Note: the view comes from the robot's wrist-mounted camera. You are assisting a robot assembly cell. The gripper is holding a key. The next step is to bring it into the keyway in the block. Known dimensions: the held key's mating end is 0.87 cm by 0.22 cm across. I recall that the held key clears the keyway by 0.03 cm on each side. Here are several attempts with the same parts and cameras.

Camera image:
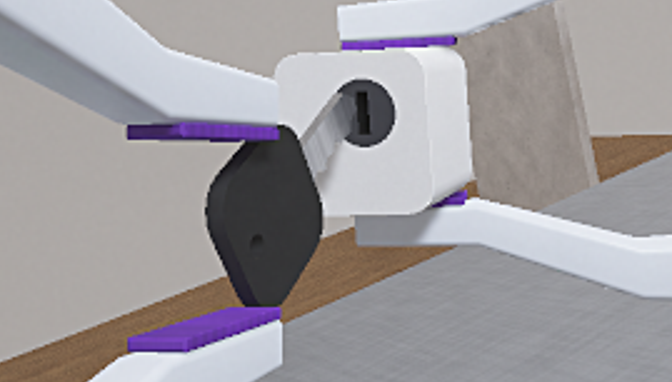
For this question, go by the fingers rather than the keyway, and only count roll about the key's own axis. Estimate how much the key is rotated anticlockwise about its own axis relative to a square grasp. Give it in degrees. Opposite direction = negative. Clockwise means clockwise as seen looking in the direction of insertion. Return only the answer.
-1
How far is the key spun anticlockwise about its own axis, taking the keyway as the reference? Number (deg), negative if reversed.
0
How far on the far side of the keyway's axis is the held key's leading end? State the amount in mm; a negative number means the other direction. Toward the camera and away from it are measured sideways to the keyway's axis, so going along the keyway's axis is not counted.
1
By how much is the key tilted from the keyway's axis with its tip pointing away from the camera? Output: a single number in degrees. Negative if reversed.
-6
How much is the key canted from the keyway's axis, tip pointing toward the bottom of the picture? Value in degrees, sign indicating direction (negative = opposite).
-26

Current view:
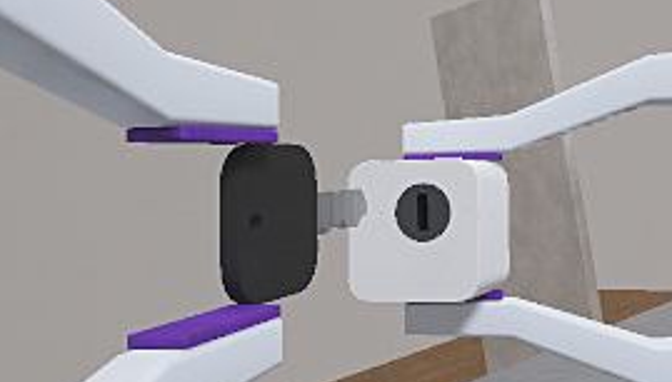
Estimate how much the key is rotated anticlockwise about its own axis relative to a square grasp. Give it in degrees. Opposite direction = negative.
0
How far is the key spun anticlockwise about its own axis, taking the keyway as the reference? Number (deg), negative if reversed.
0
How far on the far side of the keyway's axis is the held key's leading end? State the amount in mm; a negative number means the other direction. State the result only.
2
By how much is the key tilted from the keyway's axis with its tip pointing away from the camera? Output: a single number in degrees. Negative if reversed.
0
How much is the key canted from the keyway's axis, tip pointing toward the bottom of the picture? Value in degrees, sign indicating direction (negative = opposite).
-2

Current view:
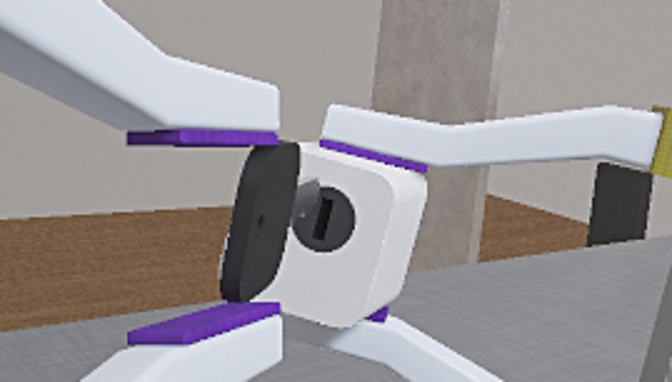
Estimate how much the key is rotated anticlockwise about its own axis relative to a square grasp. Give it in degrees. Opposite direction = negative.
-13
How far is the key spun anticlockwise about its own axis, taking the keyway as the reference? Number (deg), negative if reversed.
4
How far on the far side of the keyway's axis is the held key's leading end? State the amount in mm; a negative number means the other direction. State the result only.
0
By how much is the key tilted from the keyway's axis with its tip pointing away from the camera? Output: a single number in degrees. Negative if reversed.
8
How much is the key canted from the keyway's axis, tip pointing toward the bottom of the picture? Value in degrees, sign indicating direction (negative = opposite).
-4
